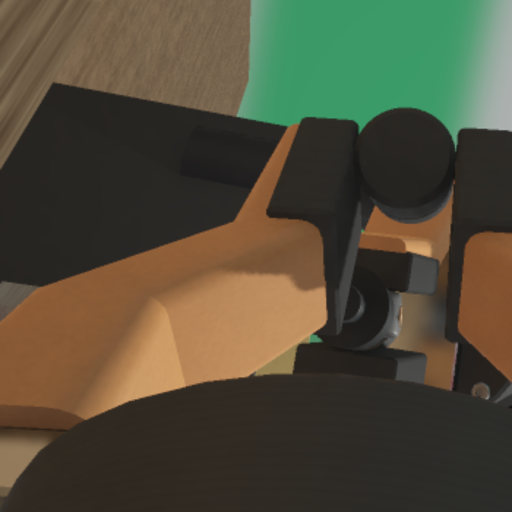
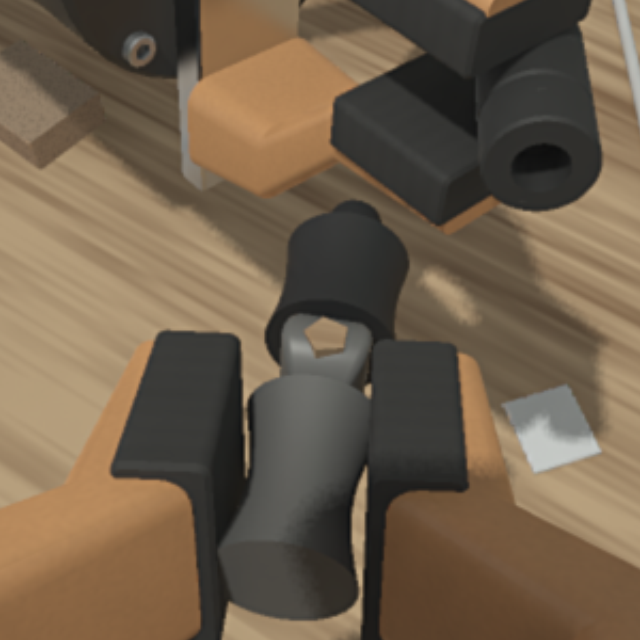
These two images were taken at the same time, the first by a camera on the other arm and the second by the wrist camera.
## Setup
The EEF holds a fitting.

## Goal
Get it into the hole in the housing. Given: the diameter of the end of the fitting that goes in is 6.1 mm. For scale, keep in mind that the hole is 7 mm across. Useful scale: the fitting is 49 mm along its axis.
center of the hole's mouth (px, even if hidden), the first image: (411, 182)
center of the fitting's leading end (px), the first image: (342, 302)
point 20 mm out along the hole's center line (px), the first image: (415, 197)
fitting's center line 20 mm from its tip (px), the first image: (356, 311)
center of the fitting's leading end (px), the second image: (356, 218)
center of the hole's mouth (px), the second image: (541, 168)
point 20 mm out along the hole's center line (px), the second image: (555, 296)
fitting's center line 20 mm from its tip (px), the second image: (330, 343)
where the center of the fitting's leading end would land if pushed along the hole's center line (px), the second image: (356, 214)
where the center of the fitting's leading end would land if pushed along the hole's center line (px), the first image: (341, 302)
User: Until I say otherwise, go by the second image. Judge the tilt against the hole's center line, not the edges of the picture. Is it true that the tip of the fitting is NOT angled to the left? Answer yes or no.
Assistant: yes
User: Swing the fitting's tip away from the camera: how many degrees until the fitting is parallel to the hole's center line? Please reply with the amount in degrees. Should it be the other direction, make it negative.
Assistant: -1
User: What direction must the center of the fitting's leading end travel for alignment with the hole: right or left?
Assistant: right
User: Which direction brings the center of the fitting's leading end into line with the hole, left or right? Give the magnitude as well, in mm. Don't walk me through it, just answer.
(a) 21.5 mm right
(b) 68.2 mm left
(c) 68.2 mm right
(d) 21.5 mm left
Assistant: a
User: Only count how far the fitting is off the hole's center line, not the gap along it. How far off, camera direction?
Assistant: 6.1 mm too far from the camera.
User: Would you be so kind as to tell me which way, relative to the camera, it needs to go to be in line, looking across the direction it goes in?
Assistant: Toward the camera
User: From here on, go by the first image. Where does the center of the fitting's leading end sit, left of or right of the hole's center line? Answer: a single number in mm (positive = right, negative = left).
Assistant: -10.9
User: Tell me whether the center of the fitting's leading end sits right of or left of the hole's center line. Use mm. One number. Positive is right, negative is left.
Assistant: -10.9
